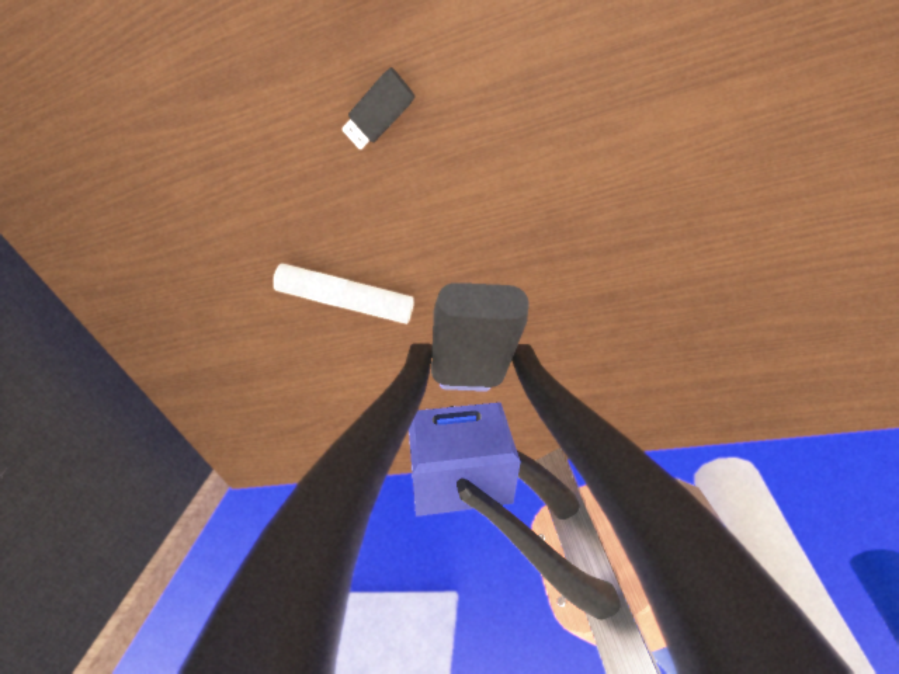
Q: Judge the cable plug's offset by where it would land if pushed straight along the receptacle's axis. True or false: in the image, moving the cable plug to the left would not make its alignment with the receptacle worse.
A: True
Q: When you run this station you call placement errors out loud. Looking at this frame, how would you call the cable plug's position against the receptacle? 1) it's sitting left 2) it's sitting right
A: 2
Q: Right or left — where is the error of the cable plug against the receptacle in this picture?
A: Right
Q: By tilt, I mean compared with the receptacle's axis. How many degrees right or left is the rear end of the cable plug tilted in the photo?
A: 4° right.
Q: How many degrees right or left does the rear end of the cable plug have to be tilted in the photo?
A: 4° left.
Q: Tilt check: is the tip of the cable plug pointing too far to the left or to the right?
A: left
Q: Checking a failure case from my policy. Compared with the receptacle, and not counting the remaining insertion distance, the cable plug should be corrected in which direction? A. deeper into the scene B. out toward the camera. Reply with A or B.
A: A
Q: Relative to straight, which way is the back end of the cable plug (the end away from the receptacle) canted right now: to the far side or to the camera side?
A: Camera side
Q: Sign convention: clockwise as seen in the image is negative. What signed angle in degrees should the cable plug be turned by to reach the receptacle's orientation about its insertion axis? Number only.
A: 9
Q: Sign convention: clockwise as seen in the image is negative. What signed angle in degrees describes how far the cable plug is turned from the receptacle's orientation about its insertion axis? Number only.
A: -9
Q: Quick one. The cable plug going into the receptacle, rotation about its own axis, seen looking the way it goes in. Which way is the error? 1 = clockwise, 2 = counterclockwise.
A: 1
